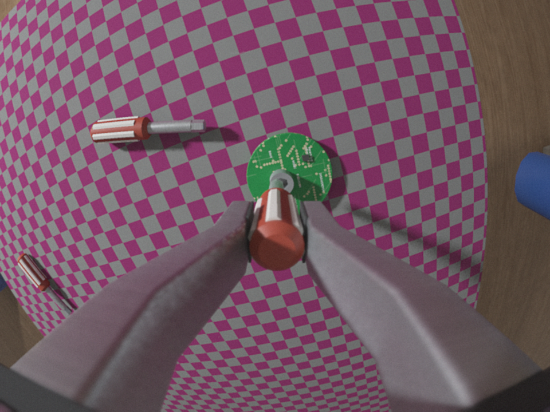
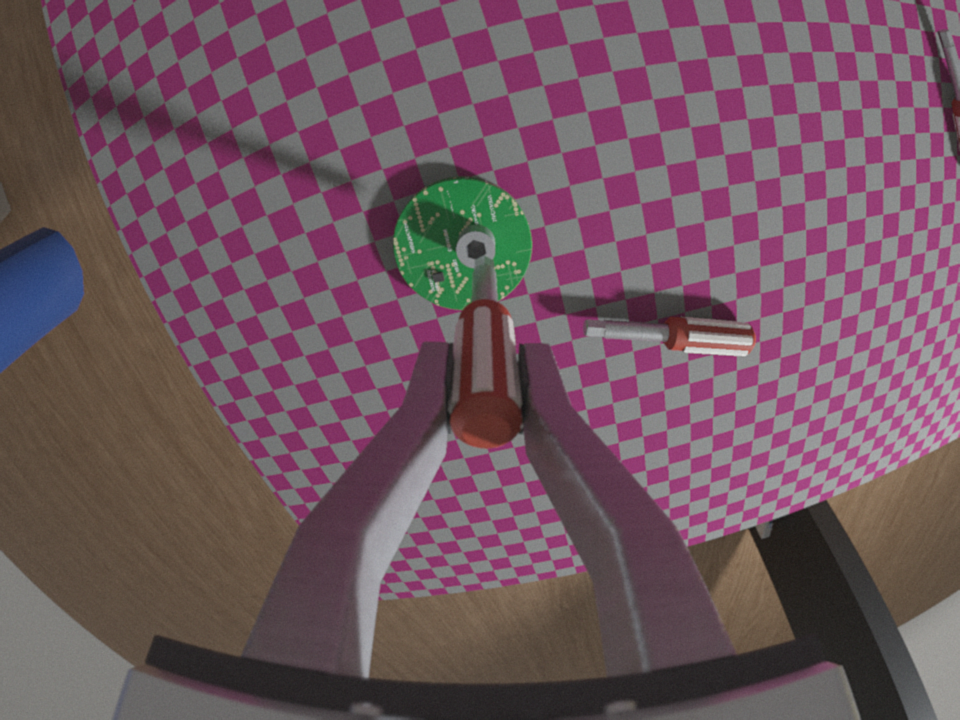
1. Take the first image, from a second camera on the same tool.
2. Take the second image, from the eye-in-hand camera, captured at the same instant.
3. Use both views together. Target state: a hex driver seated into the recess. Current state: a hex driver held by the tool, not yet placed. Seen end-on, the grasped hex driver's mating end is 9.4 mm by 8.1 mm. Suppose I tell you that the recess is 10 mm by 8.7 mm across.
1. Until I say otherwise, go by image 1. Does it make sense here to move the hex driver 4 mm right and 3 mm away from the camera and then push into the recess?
No. Tilt the hex driver's back end 4° away from the camera, pivoting on its tip. Turn it 13° counterclockwise, as seen from its back end. Then make that move, and slide it straight in.
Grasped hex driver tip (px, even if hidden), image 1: (276, 185)
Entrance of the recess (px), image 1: (281, 184)
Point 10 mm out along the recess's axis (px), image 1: (282, 188)
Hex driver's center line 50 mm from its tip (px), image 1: (276, 206)
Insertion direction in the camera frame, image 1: [-0.01, -0.35, 0.94]
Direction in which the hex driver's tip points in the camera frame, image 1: [0.00, -0.28, 0.96]
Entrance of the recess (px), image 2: (475, 250)
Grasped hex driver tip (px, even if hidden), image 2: (484, 265)
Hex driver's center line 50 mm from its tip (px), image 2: (485, 326)
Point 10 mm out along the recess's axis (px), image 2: (475, 257)
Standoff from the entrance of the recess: 12 mm
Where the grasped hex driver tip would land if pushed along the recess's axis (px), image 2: (484, 256)
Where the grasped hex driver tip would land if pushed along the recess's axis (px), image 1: (276, 180)
